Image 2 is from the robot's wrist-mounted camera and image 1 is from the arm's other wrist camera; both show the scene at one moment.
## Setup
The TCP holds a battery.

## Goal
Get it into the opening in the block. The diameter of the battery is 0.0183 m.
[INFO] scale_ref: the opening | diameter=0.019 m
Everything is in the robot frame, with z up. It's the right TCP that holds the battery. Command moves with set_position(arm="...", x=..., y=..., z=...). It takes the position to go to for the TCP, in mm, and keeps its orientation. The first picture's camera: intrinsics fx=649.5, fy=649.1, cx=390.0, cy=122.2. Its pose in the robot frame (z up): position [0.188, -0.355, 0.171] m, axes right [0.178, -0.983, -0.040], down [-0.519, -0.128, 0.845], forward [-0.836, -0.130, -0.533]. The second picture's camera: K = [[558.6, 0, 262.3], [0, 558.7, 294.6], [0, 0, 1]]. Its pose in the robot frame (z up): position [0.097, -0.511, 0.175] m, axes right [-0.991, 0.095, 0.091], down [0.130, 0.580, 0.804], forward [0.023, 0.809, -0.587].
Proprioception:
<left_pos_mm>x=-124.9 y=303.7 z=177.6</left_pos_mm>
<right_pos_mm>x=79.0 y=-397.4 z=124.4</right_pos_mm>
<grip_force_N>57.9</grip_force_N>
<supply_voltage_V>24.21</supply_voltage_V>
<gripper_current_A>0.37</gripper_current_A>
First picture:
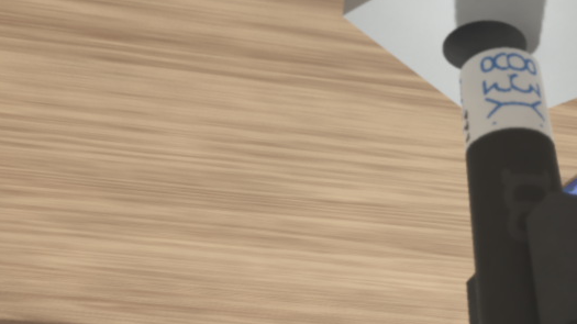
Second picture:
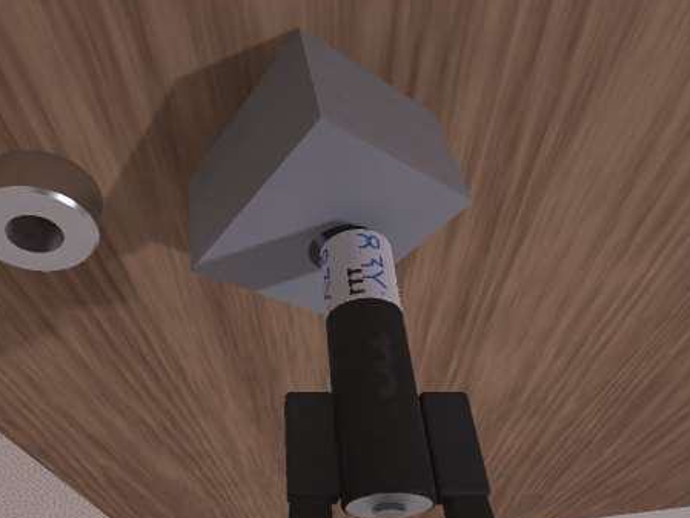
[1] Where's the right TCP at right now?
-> x=79.0 y=-397.4 z=124.4
